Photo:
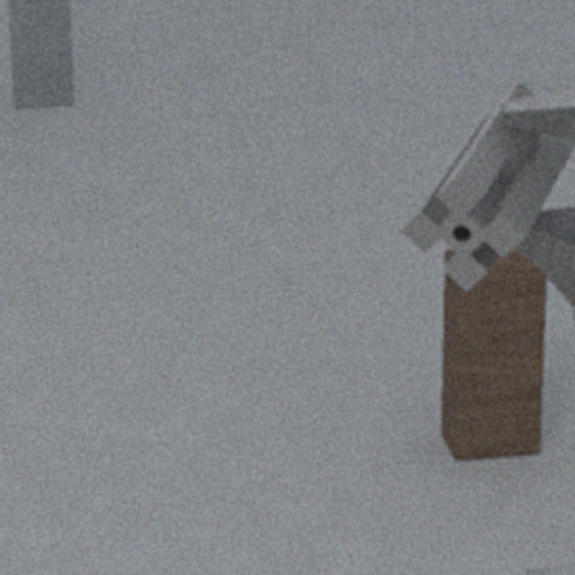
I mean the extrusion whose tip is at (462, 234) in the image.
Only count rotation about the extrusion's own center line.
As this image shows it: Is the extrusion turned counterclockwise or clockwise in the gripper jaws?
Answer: Clockwise
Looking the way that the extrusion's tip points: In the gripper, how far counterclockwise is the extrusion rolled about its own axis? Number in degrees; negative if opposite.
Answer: 26.9
